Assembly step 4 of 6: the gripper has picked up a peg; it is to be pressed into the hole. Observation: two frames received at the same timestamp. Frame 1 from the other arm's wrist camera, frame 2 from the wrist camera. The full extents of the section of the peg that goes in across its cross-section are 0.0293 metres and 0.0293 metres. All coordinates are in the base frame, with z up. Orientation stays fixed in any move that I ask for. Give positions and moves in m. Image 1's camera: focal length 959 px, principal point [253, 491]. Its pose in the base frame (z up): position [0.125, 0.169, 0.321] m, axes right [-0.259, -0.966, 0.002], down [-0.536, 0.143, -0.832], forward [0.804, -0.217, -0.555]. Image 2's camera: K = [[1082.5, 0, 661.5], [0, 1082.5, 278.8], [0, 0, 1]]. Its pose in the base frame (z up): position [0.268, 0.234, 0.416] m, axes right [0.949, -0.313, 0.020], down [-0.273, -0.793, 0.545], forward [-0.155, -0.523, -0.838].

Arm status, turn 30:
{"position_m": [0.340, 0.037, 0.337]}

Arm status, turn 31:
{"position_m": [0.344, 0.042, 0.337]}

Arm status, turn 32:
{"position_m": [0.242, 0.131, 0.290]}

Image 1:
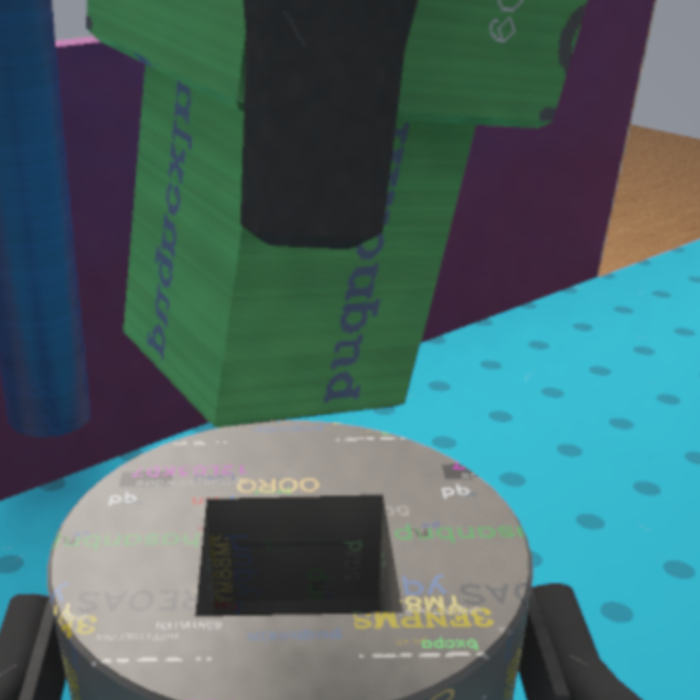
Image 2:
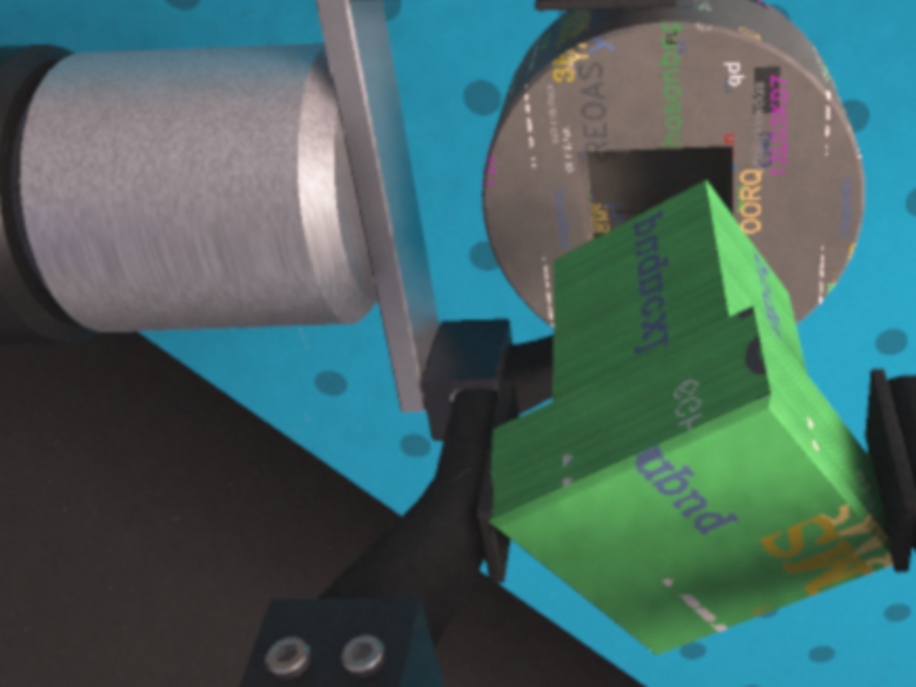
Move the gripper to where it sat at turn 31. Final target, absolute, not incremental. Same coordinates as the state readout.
[0.344, 0.042, 0.337]

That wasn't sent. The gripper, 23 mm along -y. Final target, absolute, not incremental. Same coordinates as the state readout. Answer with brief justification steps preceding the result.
Now at [0.242, 0.131, 0.290]
Move by [0.000, -0.023, 0.000]
x: 0.242 + 0.000 = 0.242
y: 0.131 - 0.023 = 0.108
z: 0.290 + 0.000 = 0.290
Final answer: [0.242, 0.108, 0.290]
